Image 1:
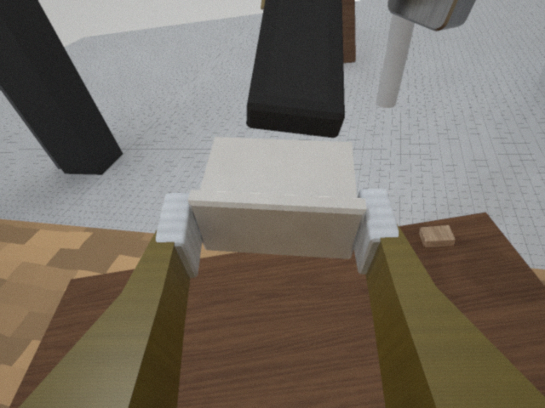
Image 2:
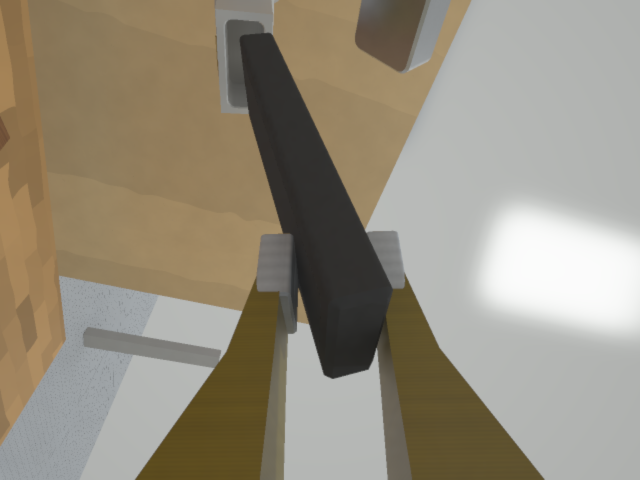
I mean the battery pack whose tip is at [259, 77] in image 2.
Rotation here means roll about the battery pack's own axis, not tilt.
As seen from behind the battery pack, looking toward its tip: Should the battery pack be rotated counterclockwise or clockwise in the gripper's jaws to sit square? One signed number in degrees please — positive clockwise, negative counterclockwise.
-3
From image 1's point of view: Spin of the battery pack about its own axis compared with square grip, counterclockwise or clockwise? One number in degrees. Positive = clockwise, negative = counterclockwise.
-3
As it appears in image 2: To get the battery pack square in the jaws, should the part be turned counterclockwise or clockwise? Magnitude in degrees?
counterclockwise, 3°
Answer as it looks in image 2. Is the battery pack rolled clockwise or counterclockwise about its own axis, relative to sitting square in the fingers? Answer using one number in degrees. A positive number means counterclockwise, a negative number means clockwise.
-3
